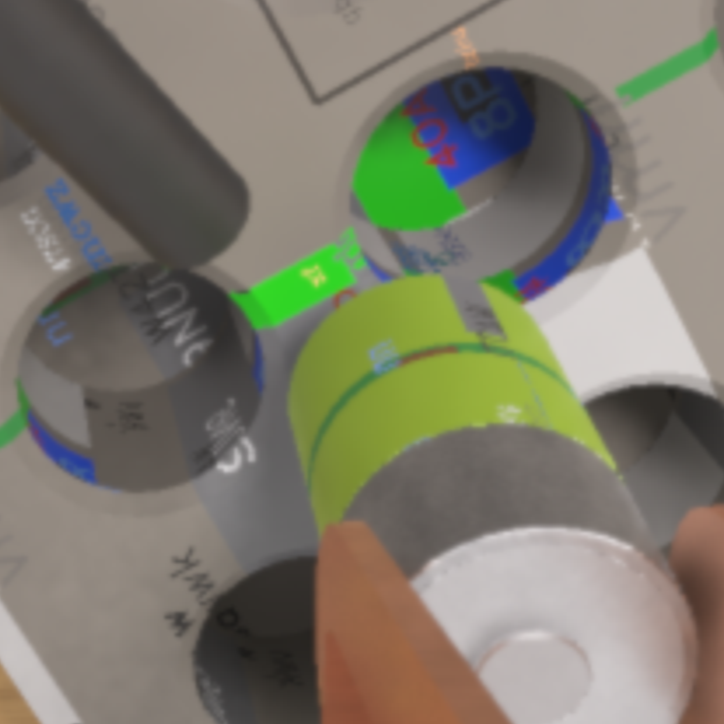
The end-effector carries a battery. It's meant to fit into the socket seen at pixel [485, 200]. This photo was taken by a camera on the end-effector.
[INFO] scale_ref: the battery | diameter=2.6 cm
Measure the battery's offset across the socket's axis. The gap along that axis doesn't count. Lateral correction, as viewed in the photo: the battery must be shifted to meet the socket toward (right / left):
Right
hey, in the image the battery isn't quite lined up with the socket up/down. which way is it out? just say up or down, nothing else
down
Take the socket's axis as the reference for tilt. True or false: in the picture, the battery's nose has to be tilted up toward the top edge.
False
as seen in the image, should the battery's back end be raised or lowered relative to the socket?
it should be raised.
